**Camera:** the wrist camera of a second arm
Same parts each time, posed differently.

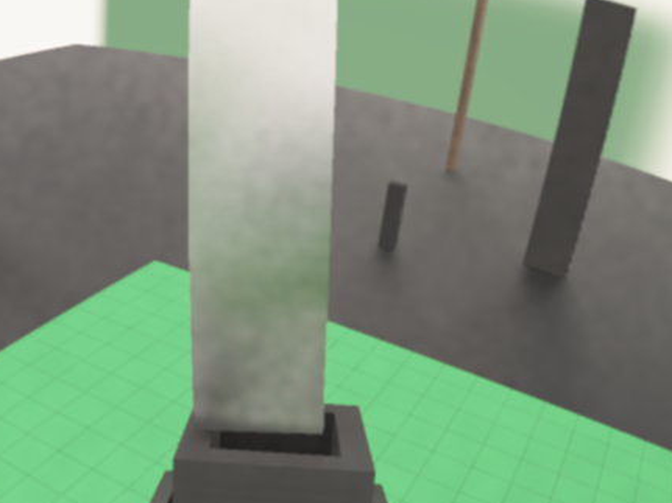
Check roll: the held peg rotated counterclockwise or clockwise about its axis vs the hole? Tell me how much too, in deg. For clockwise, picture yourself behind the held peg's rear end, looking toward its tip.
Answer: 2 deg clockwise
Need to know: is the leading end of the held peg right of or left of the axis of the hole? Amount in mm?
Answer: 3.5 mm left
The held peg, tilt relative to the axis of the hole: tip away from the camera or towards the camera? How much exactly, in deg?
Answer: 3 deg away
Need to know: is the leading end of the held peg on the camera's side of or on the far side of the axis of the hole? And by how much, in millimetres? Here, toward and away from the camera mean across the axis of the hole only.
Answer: 3.7 mm to the far side
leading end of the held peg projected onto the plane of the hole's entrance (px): [261, 422]
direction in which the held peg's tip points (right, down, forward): [-0.02, 0.93, 0.36]

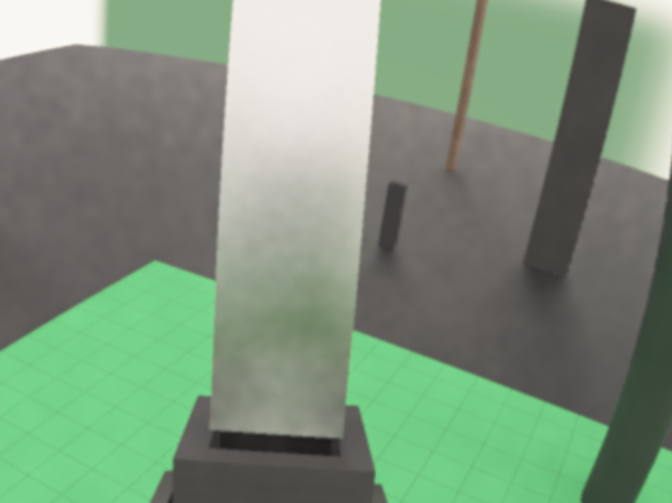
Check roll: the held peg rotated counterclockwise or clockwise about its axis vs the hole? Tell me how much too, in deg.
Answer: 0 deg
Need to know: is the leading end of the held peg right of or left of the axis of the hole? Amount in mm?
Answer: 0.0 mm
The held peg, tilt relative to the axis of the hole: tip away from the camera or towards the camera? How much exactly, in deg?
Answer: 0 deg
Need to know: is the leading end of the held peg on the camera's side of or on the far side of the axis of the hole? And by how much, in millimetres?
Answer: 0.0 mm
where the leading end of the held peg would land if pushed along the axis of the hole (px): [276, 429]
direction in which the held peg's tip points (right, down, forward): [-0.07, 0.95, 0.30]

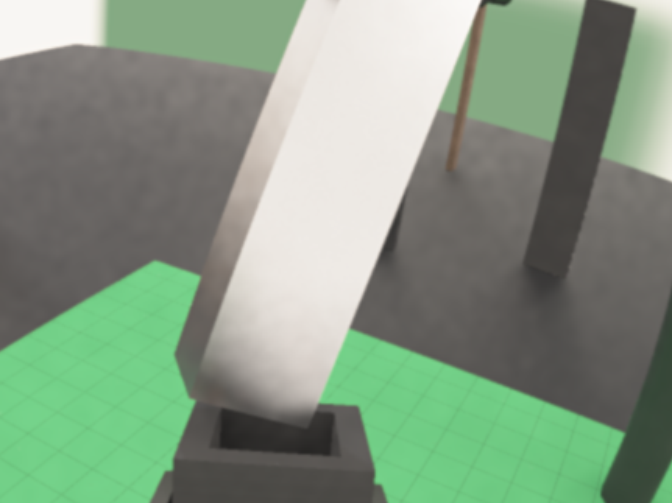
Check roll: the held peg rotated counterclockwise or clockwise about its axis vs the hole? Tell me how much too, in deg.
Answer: 16 deg counterclockwise
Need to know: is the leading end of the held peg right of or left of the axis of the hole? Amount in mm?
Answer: 9.6 mm left
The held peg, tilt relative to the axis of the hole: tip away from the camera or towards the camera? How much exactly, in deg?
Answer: 0 deg
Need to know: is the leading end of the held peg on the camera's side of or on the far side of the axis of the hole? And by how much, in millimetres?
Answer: 5.1 mm to the far side
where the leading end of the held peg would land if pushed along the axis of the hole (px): [235, 419]
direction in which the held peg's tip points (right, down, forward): [-0.36, 0.89, 0.27]

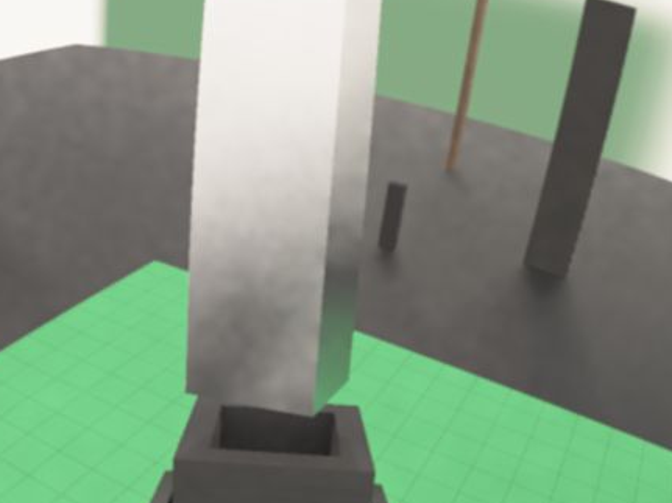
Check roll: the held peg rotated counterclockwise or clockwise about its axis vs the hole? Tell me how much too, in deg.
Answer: 19 deg clockwise
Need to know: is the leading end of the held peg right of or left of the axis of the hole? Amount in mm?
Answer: 1.8 mm left
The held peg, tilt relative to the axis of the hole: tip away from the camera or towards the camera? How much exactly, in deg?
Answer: 0 deg
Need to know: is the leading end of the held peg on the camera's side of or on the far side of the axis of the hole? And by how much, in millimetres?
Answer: 4.1 mm to the camera's side
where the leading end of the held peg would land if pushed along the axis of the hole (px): [268, 435]
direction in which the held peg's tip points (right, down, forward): [-0.07, 0.95, 0.30]

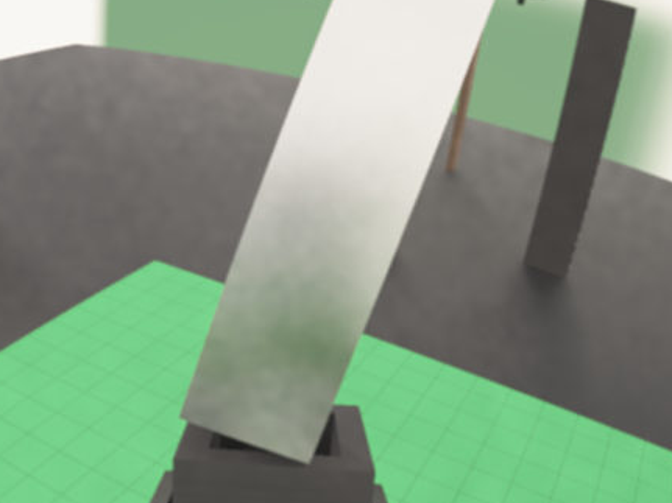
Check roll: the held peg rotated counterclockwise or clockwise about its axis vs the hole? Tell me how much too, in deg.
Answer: 0 deg
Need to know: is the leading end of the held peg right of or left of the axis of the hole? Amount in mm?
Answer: 6.5 mm left
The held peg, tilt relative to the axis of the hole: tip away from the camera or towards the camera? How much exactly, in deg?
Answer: 1 deg towards
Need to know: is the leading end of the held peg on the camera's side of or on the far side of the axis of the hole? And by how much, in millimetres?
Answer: 6.3 mm to the camera's side
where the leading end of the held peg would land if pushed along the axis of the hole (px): [247, 437]
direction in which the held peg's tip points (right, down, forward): [-0.35, 0.90, 0.26]

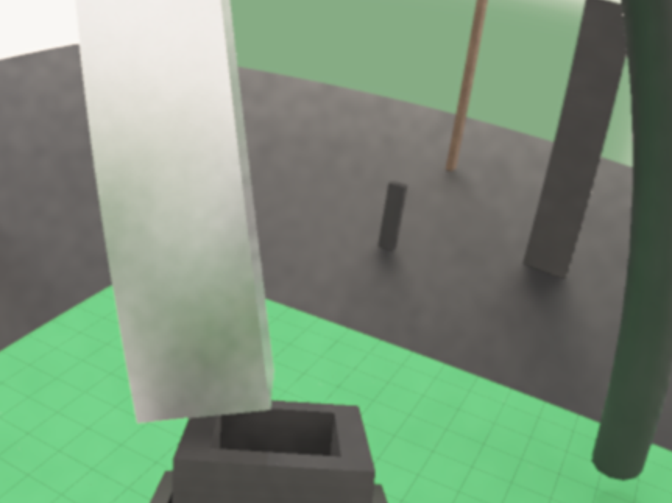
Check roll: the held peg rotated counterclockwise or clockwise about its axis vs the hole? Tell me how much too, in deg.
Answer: 0 deg
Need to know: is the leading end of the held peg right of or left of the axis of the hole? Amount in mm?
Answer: 15.3 mm left
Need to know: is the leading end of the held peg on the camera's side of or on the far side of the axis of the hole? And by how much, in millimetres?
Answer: 2.1 mm to the camera's side
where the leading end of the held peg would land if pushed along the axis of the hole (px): [209, 429]
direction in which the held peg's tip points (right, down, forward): [0.11, 0.95, 0.31]

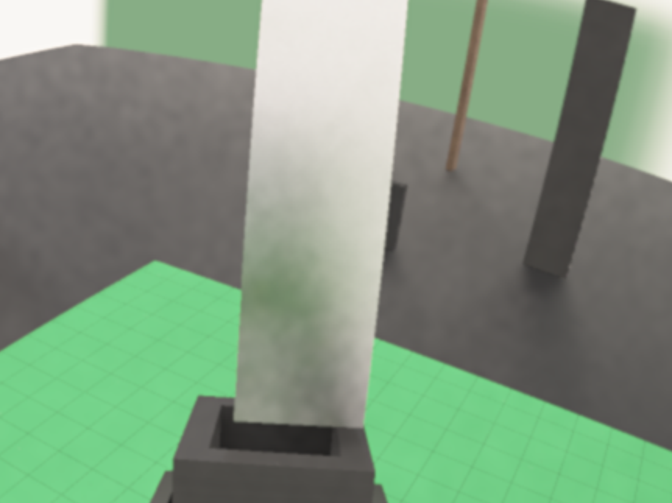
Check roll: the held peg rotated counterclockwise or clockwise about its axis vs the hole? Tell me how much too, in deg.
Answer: 3 deg counterclockwise
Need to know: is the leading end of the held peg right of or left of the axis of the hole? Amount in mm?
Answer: 4.0 mm right
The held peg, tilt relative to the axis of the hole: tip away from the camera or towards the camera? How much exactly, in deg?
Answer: 2 deg away
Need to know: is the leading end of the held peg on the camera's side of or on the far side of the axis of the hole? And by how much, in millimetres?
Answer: 4.1 mm to the far side
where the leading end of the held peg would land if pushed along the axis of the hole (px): [294, 424]
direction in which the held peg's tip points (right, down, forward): [-0.08, 0.94, 0.34]

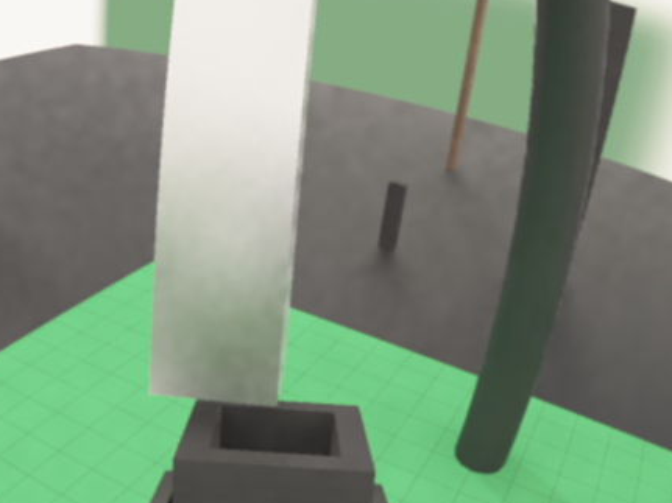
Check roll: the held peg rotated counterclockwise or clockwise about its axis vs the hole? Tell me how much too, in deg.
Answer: 3 deg clockwise
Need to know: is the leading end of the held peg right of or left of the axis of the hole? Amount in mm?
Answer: 13.3 mm left
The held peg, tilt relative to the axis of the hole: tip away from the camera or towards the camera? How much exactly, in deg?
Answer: 2 deg towards
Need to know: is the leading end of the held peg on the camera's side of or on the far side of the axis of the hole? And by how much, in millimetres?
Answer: 6.5 mm to the far side
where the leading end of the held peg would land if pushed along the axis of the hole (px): [219, 416]
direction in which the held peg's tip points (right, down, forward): [-0.09, 0.96, 0.28]
